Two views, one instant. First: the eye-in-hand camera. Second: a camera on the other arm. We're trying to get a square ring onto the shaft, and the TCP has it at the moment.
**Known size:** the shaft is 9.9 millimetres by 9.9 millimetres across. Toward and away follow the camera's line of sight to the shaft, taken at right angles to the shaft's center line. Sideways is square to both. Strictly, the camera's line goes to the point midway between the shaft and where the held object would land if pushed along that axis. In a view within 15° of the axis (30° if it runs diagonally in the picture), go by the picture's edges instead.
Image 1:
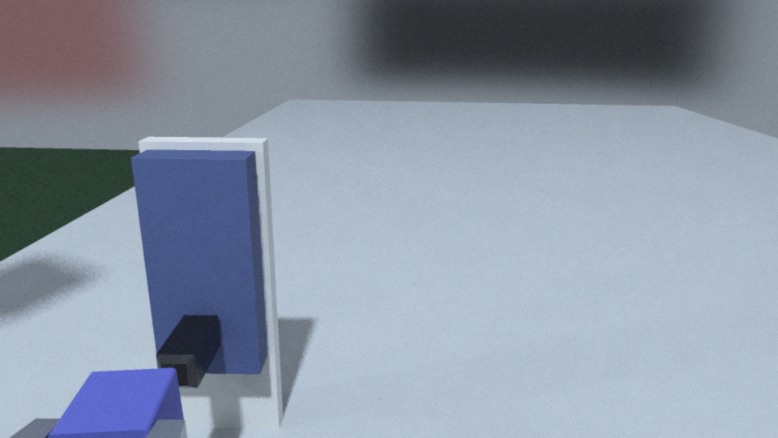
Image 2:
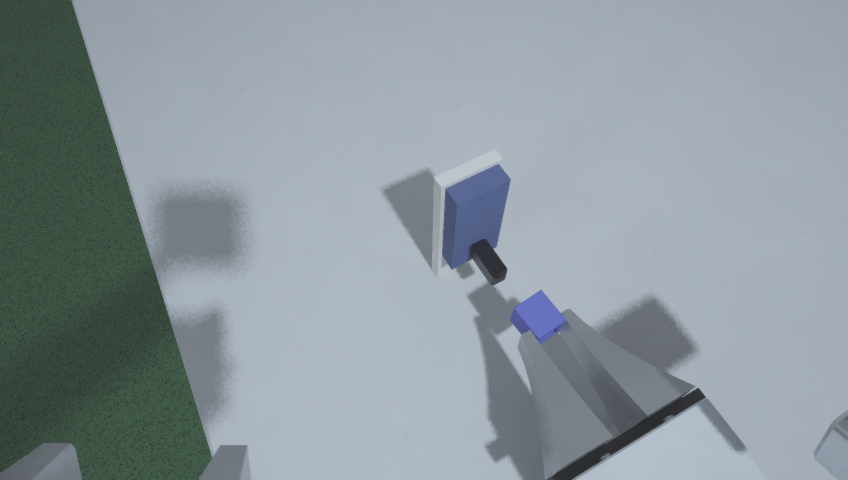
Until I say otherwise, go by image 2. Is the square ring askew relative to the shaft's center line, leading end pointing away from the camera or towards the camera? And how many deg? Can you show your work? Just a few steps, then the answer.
If it were straight, the square ring would be seen about 74° from end-on
It's seen about 78° from end-on
Its rear end leans 78 - 74 = 4° away from the camera, so its leading end points towards the camera
Answer: 4 deg towards
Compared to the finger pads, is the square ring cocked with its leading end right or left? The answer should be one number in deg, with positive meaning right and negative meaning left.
-6
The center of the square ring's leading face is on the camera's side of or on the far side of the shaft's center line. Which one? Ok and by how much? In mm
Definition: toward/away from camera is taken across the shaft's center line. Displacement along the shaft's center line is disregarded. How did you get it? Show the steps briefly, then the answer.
Image 2: leading end at [525, 304], shaft at [500, 279]
Image 1: leading end at [139, 403], shaft at [174, 375]
Let g be the gap along the axis, d the offset away from image 2's camera, and s the offset to the right in image 2
s ≈ 2.8 mm
In image 2 it looks 18.0 mm out along the axis: 0.95 g + 0.33 d = 18.0
In image 1 it looks -3.1 mm across the axis (right is positive): 0.8 d + 0.6 s = -3.1
Solving: g = 21.0 mm, d = -6.0 mm
Answer: 6.0 mm to the camera's side
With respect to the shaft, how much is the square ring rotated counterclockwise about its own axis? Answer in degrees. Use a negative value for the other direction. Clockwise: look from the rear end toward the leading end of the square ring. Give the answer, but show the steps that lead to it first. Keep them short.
Across its leading end, its midline runs from [511, 313] to [538, 295]
Matched to the shaft, that would run from [511, 313] to [538, 296]
So it's rolled about 1° counterclockwise
Answer: 1
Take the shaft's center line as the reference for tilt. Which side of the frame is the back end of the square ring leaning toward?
Right
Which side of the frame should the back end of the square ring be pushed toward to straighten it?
Left
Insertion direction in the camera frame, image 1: [0.01, -0.31, 0.95]
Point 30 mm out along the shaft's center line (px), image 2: [532, 323]
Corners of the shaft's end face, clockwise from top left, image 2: [496, 279], [506, 274], [505, 279], [495, 284]
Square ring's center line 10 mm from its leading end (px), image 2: [537, 319]
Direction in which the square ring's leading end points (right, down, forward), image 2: [-0.56, -0.73, 0.39]
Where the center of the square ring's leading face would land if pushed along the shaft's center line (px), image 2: [502, 273]
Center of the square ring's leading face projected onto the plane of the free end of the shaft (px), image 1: [173, 352]
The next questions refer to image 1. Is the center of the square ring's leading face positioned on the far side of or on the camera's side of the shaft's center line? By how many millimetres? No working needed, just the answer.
5.8 mm to the camera's side
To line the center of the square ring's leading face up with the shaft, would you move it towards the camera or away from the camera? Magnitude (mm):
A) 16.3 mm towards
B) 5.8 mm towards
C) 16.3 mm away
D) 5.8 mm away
D
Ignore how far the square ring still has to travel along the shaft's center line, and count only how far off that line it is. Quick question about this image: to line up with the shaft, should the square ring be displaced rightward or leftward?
It should be displaced rightward.
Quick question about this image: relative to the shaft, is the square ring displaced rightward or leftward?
It's displaced leftward.
